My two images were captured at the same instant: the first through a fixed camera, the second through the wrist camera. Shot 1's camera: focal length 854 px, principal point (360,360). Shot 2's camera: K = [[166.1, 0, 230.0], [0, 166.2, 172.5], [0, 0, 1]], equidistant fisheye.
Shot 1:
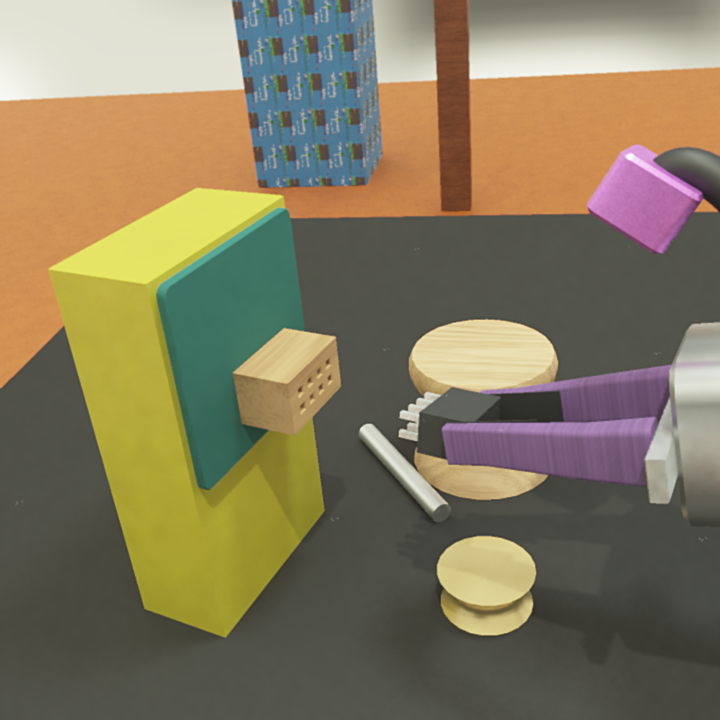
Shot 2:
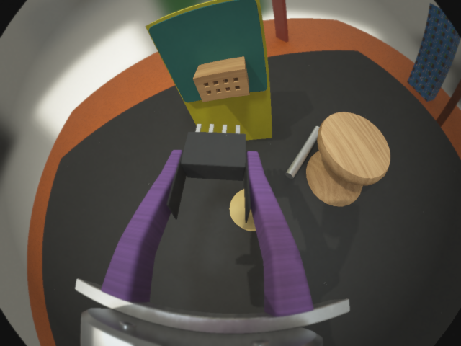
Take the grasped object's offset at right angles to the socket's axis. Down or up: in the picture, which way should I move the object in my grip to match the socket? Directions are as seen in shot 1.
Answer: up
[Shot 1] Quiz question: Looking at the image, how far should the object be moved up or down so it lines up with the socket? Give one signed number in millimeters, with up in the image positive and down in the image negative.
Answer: +4 mm
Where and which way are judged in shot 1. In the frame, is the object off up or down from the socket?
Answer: down
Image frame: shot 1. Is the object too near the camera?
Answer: No
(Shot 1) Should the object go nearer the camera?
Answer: Yes
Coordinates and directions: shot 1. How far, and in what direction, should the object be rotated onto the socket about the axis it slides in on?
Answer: 12.9 degrees counterclockwise
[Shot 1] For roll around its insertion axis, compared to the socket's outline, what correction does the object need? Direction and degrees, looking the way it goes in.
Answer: Counterclockwise 12.9°
